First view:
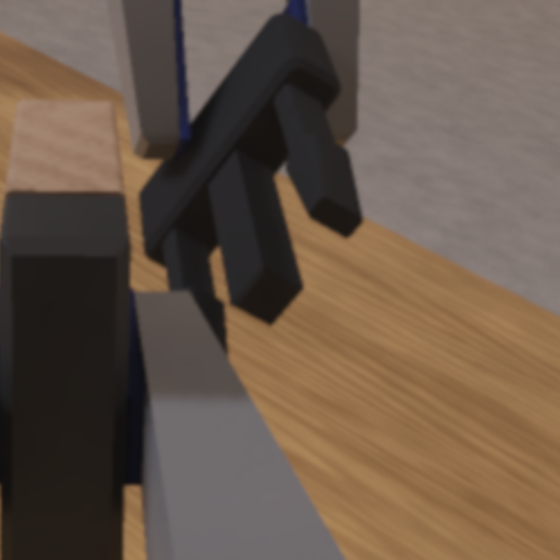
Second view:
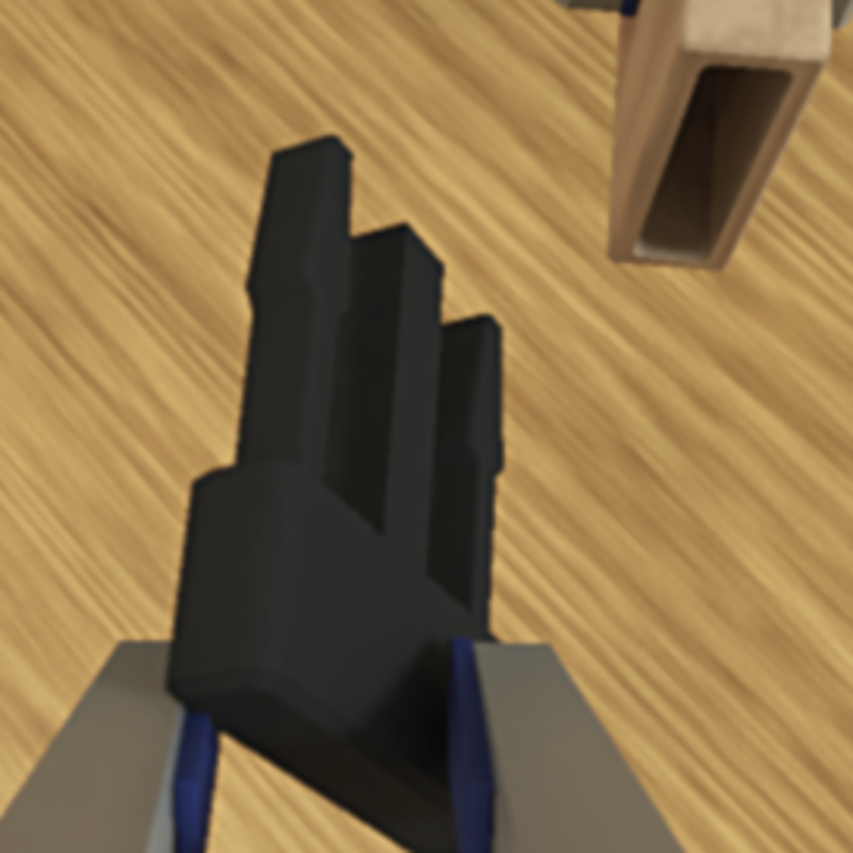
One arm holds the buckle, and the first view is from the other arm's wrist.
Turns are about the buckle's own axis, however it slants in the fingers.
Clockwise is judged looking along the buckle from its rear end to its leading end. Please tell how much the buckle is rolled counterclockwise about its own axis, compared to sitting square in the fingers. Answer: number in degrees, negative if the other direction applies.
30

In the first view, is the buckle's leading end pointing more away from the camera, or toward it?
Toward

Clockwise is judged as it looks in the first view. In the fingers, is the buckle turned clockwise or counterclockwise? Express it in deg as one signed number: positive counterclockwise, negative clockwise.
-30
